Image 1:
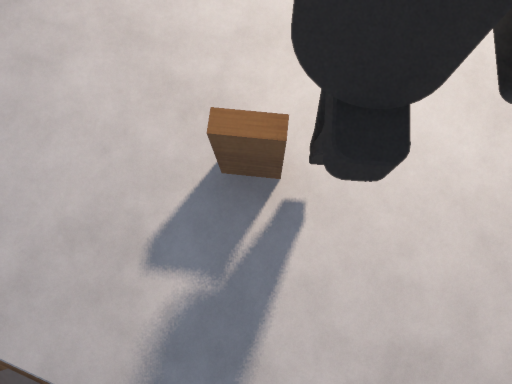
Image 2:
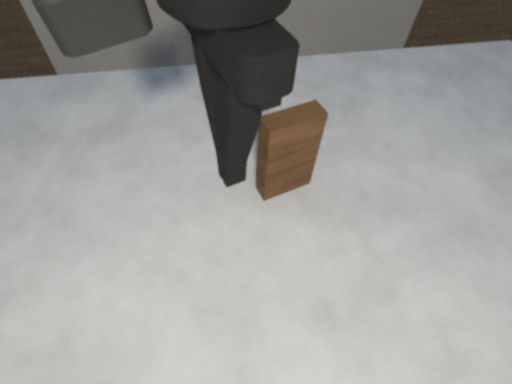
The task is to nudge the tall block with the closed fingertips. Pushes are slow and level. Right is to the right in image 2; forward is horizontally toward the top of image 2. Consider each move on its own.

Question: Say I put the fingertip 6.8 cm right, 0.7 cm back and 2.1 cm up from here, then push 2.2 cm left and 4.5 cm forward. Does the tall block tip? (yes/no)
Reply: yes

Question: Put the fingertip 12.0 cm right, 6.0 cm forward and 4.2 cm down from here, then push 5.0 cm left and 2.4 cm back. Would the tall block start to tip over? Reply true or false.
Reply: false

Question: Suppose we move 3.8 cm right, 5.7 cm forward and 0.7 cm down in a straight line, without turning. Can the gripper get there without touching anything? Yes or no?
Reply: No

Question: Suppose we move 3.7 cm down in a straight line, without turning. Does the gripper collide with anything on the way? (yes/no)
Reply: no
